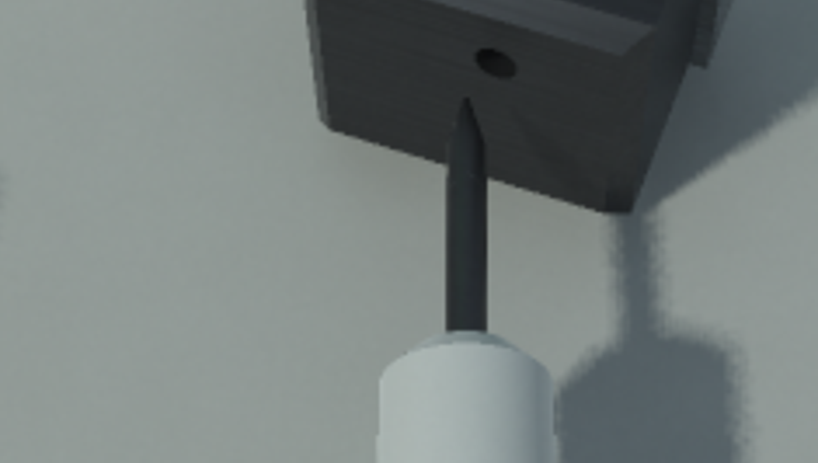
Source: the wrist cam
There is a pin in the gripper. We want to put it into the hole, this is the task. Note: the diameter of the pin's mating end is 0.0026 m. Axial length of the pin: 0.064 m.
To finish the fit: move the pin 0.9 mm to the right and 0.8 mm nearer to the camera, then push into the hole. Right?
Not yet. Swing the pin's tail end 19° to the left and 6° further from the camera, pivoting on its tip. Then make that move, and guide it straight in.
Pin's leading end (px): [466, 99]
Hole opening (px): [495, 63]
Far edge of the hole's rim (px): [490, 75]
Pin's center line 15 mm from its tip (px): [466, 292]
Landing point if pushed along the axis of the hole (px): [481, 64]
